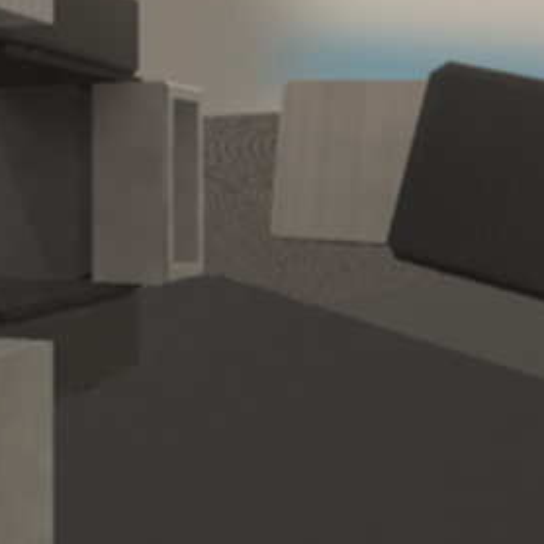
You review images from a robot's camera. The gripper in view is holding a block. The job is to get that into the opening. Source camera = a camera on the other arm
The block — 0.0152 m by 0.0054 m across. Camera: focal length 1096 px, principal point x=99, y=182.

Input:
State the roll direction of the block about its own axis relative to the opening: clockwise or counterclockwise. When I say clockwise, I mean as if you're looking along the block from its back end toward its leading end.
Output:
Clockwise

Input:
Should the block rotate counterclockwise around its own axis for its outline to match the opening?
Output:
Yes

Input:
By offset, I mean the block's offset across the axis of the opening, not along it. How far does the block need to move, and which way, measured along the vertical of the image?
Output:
2 mm toward the bottom

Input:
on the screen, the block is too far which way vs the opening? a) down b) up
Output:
b

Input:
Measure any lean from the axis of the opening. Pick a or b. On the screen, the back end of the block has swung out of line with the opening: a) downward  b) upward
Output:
a

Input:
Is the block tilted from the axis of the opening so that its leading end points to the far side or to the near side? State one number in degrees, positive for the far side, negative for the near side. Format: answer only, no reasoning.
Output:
-0.5

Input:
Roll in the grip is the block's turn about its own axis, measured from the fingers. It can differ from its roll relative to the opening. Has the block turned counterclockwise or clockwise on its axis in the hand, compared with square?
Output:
Clockwise

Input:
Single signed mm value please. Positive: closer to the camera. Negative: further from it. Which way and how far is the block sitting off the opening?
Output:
-2

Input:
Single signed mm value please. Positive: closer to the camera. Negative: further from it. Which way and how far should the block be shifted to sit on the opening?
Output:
2

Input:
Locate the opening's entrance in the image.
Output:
x=186, y=182

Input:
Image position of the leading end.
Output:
x=282, y=162

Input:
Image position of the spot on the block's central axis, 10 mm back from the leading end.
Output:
x=384, y=164

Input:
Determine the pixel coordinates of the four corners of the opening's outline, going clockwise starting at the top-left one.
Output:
x=172, y=97, x=199, y=101, x=199, y=263, x=172, y=268

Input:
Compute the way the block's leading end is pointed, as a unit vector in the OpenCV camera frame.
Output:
[-0.90, -0.04, 0.44]

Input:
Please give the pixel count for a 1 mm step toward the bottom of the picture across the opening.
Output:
9.9

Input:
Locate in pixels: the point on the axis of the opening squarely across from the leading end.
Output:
x=276, y=182

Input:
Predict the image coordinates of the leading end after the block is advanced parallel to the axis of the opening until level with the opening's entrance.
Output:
x=193, y=162
